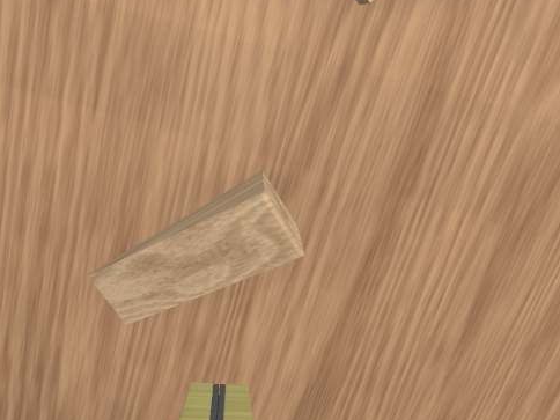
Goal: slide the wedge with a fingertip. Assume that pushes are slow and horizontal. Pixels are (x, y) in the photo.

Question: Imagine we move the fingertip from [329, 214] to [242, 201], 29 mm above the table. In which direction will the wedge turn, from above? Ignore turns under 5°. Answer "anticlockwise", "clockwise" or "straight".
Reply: anticlockwise
